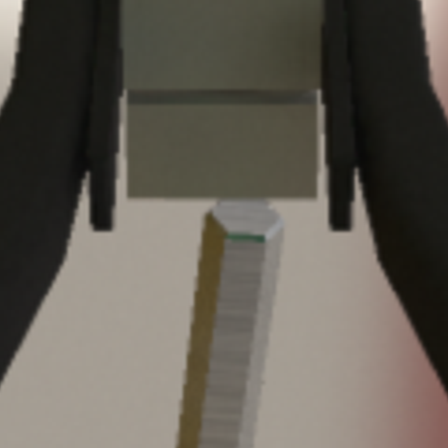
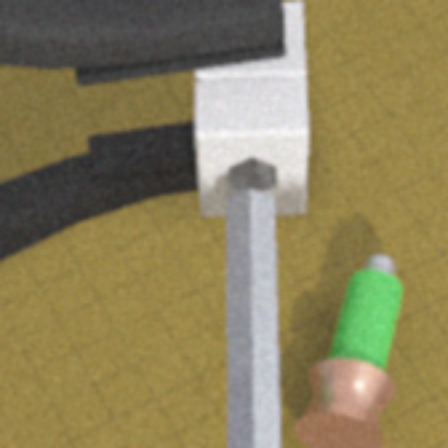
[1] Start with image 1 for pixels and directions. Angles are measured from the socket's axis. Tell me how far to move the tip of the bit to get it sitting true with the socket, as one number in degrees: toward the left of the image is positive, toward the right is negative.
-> 6.0°
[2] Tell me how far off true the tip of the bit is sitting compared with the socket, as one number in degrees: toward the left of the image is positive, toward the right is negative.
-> -6.0°
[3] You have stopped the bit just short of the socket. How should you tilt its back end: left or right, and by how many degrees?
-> Right, 6.0°
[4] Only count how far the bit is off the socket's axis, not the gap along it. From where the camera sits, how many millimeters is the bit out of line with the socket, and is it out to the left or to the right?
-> 1.8 mm, to the right
